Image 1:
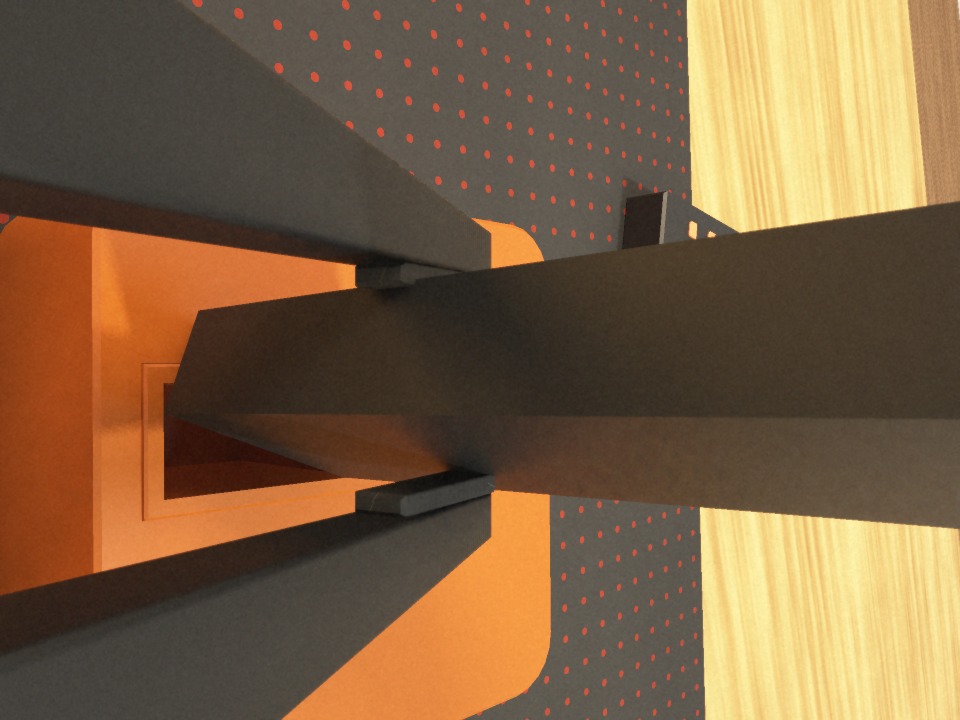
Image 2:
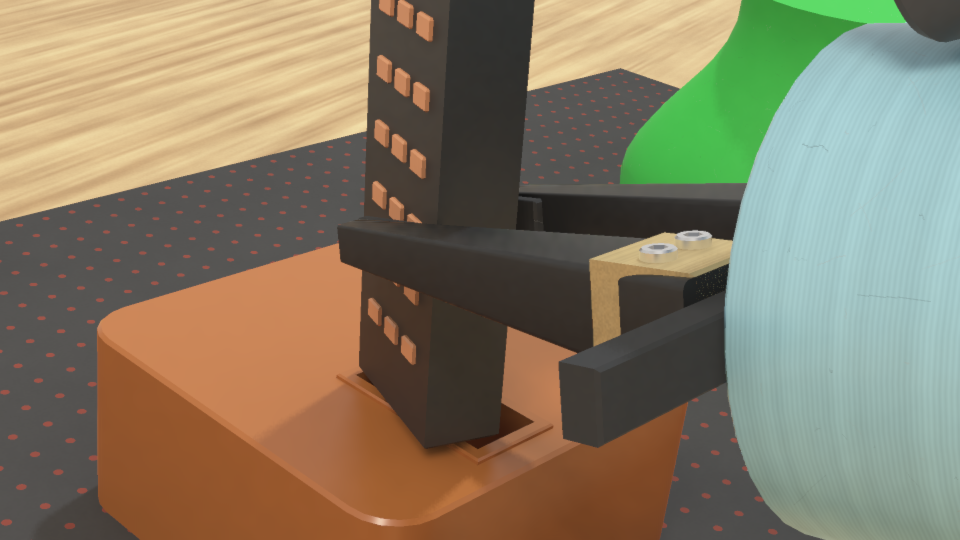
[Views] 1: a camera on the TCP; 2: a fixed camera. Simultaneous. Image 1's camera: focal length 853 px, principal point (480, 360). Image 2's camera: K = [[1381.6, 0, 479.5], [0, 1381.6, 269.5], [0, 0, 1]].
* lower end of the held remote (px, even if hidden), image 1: (272, 399)
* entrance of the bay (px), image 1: (270, 433)
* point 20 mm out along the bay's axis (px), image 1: (350, 440)
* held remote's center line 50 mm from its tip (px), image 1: (530, 397)
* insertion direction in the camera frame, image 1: [-0.72, 0.01, 0.69]
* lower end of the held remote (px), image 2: (425, 402)
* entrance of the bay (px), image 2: (443, 397)
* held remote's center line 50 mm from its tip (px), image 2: (439, 160)
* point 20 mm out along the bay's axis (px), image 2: (454, 307)
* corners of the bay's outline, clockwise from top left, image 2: (355, 374), (413, 352), (534, 421), (477, 449)
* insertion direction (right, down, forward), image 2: [-0.11, 0.90, 0.42]
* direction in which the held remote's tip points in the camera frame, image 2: [-0.07, 0.91, 0.41]
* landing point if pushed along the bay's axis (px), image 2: (425, 406)
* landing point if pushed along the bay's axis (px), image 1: (269, 399)
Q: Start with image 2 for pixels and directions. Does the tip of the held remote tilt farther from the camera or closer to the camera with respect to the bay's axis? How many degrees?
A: 0 degrees
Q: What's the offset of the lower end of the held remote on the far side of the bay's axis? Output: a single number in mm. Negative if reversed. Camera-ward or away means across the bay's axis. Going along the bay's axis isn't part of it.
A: -4.0
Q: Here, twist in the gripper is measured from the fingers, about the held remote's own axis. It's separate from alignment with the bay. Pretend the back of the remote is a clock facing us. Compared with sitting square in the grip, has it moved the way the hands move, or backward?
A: It has moved the way the hands move, 21°.
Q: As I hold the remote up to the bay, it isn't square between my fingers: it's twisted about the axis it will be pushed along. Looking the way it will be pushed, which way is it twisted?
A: Clockwise
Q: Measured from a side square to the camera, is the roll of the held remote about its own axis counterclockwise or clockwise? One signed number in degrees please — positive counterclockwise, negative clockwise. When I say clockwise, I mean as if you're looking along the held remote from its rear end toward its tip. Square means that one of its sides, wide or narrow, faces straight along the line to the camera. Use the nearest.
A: 25
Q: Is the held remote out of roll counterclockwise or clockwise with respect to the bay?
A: clockwise
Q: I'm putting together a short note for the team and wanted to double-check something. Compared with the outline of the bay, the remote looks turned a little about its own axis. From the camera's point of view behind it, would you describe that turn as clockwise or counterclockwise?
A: Clockwise
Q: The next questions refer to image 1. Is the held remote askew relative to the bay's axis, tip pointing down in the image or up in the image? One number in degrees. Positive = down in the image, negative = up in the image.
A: 2
